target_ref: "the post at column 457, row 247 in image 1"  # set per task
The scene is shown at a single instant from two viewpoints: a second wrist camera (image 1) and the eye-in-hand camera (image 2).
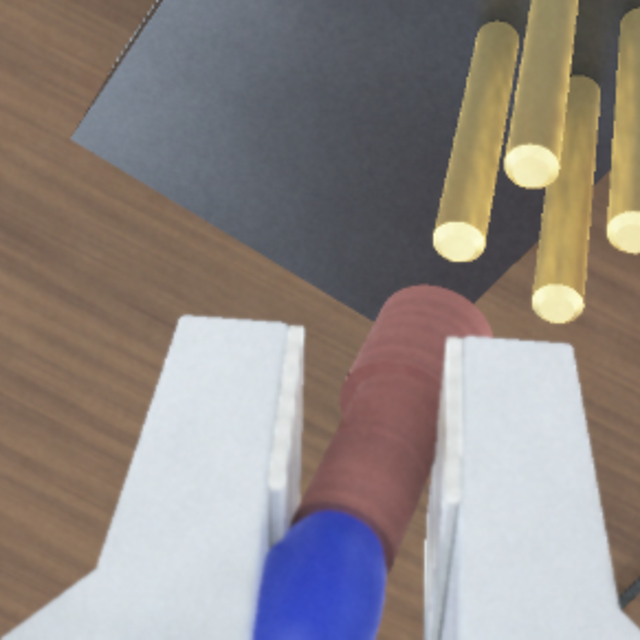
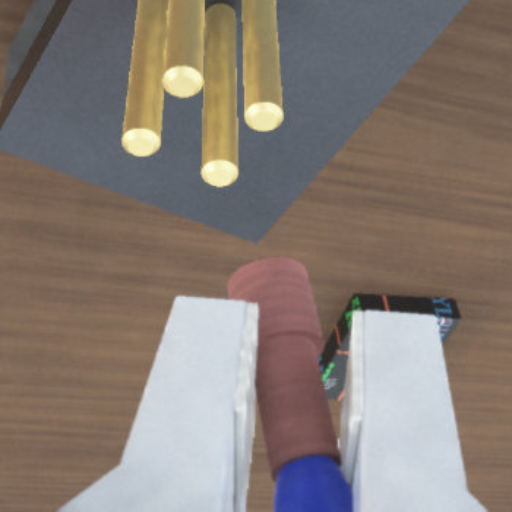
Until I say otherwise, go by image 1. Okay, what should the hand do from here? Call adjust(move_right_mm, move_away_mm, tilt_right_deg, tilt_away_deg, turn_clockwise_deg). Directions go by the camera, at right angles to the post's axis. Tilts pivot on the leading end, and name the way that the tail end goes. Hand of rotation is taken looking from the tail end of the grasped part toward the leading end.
adjust(0.4, 8.8, 8, 4, 0)
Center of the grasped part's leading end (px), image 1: [436, 332]
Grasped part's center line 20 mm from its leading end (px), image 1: [369, 481]
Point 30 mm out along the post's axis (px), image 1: [416, 459]
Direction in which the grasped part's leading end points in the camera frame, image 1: [0.31, -0.46, 0.84]
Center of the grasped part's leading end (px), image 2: [267, 279]
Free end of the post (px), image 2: [264, 121]
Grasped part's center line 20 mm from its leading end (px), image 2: [295, 414]
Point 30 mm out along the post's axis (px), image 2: [271, 282]
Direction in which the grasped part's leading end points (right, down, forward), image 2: [-0.20, -0.73, 0.65]
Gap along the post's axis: 22.4 mm
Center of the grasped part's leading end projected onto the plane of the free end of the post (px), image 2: [262, 164]
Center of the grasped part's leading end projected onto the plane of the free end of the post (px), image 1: [465, 184]
